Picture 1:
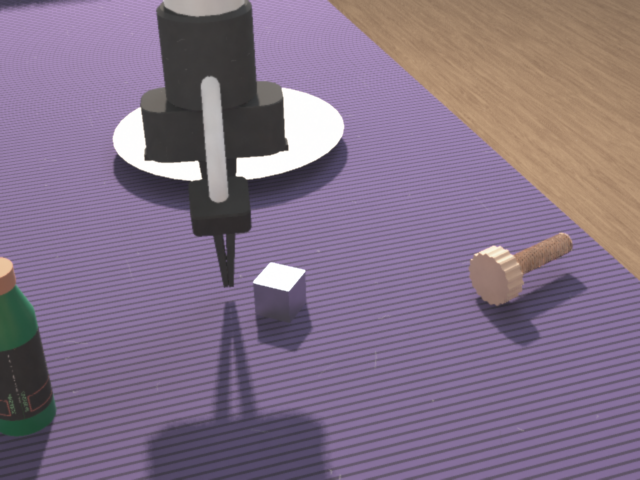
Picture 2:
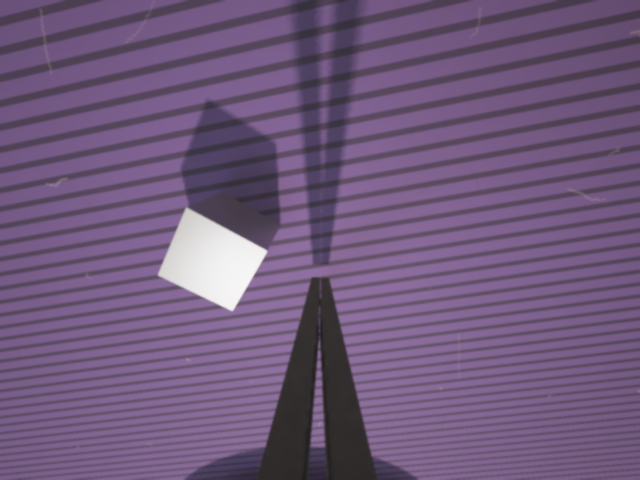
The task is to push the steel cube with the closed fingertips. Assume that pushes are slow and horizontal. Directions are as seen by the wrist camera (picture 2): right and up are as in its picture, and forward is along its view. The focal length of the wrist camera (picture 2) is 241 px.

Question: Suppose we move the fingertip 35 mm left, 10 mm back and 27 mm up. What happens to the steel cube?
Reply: It slides, and turns counterclockwise by about 30° (seen from above).

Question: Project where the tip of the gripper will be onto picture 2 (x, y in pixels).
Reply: (244, 241)

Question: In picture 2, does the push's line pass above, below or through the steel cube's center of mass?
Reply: Above it
